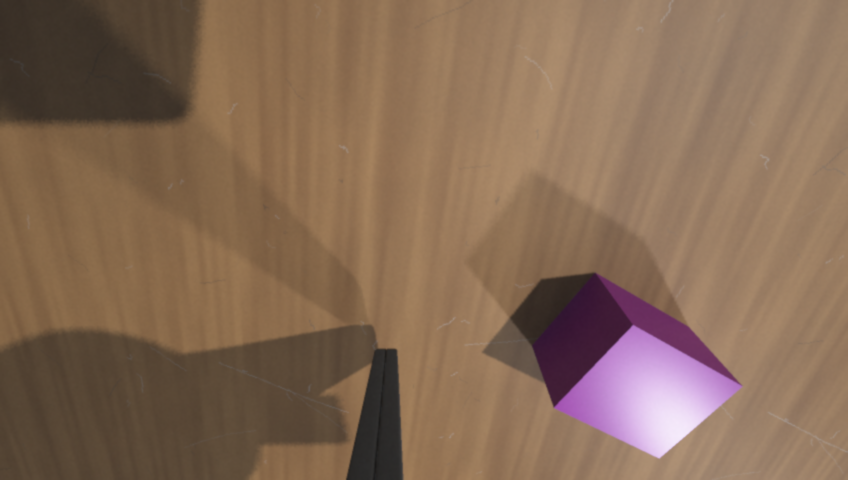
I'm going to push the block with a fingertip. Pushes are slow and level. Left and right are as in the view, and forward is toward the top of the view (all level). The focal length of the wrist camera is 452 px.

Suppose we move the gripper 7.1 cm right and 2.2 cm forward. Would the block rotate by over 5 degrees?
Yes
